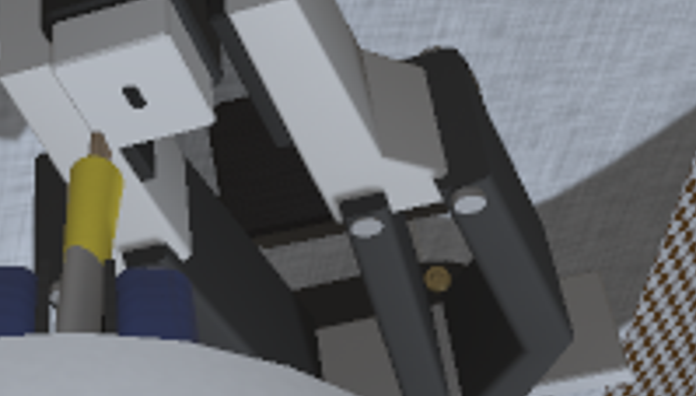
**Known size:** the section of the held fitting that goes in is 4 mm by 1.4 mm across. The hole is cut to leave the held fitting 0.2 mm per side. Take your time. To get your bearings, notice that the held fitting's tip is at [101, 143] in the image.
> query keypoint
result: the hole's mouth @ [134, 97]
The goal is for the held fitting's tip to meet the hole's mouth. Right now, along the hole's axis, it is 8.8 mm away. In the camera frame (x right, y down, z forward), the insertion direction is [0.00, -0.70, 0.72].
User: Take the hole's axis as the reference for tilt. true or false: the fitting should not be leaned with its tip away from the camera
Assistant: true
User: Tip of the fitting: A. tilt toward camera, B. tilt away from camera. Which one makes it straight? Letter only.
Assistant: A
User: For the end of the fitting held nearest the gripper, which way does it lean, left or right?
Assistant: left
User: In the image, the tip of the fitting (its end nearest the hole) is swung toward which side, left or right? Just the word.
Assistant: right
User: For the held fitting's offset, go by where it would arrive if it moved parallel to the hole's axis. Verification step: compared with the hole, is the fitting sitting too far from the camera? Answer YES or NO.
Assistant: NO
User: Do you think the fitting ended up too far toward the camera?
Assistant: Yes
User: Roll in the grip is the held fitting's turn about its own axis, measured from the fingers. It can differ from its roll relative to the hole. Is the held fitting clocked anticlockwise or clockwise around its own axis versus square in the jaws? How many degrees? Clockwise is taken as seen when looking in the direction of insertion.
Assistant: Hard to tell from this view: probably between 12° anticlockwise and 50° anticlockwise. A closer look or another angle would help.
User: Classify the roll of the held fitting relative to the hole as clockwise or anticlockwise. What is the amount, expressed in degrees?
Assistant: Can't tell exactly from this view: probably between 29° clockwise and 8° anticlockwise. I'd look again from closer, or from another side.
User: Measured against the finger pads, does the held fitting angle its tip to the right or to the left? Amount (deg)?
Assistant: right, 5°
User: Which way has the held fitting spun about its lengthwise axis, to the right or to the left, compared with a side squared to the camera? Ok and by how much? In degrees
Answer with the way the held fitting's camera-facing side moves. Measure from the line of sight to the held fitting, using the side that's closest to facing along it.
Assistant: Unclear from this view: probably between 49° left and 12° left. I'd look again from closer, or from another side.
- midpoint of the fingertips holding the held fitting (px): [76, 287]
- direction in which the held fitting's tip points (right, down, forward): [0.09, -0.57, 0.82]
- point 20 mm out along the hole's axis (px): [137, 239]
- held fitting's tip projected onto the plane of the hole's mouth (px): [101, 84]
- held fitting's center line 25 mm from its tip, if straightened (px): [101, 342]
